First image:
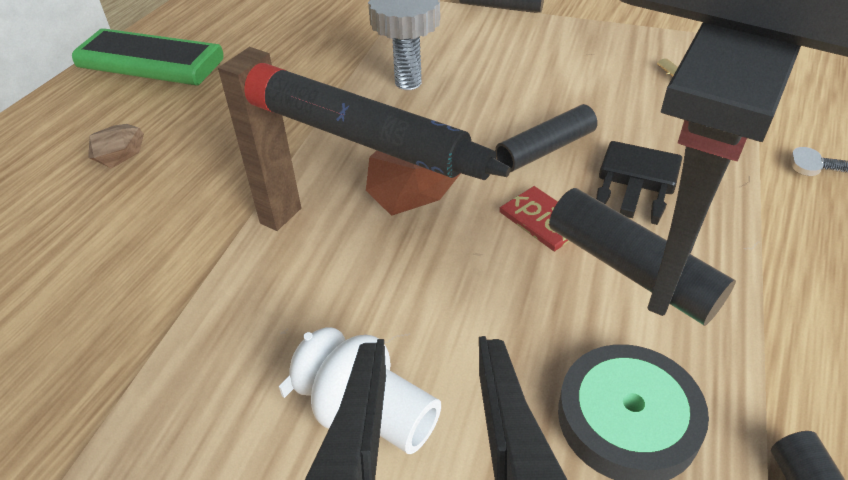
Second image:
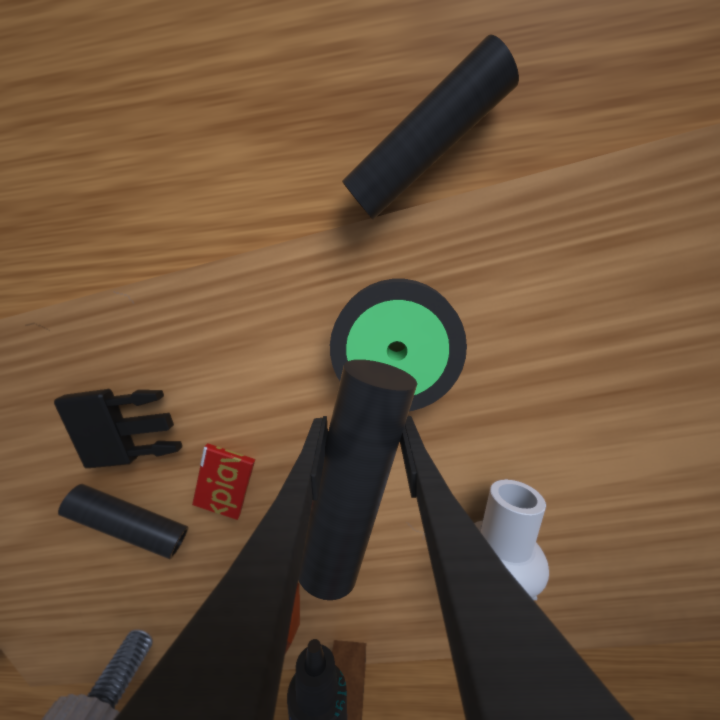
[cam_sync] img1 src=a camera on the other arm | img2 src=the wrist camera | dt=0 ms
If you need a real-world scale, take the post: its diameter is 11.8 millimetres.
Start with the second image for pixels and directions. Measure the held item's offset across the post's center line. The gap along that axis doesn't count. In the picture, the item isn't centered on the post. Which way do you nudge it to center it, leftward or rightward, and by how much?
Leftward, 4.2 mm
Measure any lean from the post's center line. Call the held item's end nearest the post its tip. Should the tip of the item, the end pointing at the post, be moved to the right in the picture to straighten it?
Yes
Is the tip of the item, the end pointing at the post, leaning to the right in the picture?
No
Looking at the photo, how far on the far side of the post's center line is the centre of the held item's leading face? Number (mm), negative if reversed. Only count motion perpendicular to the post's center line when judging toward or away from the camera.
2.9
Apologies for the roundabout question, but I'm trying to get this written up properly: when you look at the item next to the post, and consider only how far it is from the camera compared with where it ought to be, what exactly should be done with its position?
Move it closer to the camera
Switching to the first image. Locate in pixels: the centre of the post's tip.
(508, 172)
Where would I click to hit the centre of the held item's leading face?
(563, 208)
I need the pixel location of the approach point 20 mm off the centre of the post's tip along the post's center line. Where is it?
(563, 191)
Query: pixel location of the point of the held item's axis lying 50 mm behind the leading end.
(703, 293)
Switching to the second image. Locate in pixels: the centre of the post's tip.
(314, 645)
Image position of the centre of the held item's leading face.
(326, 572)
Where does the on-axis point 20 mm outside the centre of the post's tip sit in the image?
(310, 590)
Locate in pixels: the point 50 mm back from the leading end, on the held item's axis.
(374, 396)
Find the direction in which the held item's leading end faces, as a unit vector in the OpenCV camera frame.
[-0.23, 0.92, 0.31]
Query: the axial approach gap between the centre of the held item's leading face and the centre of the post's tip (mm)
21.9 mm
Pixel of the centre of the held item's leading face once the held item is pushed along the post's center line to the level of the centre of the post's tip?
(329, 632)
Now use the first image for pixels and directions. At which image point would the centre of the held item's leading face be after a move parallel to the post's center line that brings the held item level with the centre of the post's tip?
(503, 186)
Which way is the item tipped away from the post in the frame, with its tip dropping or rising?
rising
